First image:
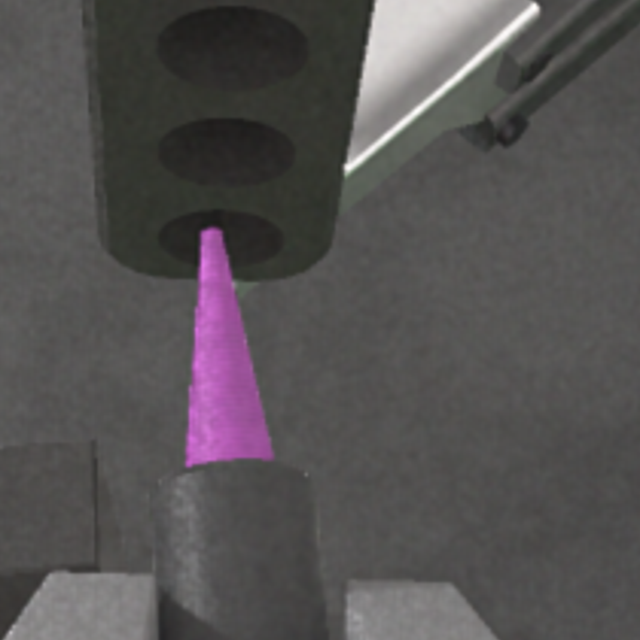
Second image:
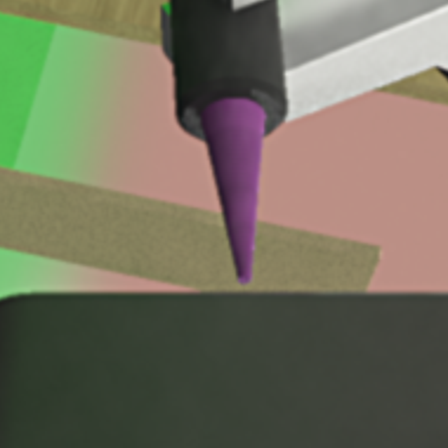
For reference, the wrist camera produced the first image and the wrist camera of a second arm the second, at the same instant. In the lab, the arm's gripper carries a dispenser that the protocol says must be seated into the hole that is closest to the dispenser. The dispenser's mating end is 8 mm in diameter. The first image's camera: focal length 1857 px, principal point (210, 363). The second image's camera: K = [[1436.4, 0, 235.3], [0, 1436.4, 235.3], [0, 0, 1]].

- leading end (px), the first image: (211, 232)
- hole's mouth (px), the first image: (226, 153)
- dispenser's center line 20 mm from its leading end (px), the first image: (228, 445)
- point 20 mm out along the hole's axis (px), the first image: (221, 350)
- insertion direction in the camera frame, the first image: [0.02, -0.92, 0.40]
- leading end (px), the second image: (244, 280)
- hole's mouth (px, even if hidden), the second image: (224, 344)
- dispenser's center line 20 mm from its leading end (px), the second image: (233, 138)
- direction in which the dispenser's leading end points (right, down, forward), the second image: [0.06, 0.85, -0.52]
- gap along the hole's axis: 9 mm
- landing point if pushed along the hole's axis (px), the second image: (244, 350)
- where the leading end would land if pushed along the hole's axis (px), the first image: (214, 141)

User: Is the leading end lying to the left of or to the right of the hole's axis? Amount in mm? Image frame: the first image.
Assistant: 1 mm left

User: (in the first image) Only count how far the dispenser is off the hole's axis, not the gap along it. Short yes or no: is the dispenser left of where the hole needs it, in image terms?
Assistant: Yes

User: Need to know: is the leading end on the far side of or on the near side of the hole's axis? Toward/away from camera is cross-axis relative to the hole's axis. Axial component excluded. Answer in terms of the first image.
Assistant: near side

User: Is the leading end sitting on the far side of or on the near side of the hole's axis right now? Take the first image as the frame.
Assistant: near side

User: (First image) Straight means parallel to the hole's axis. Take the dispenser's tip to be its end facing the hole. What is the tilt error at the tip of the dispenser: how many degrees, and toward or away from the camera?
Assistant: 4° toward the camera

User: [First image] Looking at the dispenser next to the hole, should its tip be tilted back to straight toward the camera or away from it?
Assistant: Its tip should be tilted back away from the camera.

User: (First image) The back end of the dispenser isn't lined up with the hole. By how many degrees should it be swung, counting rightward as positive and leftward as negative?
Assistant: -5°
